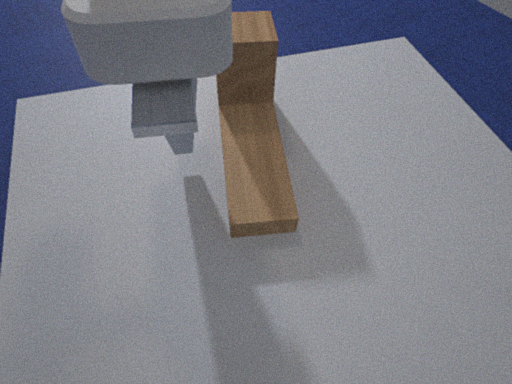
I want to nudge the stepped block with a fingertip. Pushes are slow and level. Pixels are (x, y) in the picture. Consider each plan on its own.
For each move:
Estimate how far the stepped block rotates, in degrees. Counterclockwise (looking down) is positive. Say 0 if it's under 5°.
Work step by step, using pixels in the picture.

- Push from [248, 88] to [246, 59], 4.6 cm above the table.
Center of mass: [247, 105]
Looking along the push, its line passes 0.1 cm left of the center of mass.
That leaves almost no lever to turn it.
Answer: 0

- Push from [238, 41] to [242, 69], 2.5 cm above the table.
Center of mass: [247, 105]
The line of the push goes through the center of mass.
That leaves almost no lever to turn it.
Answer: 0
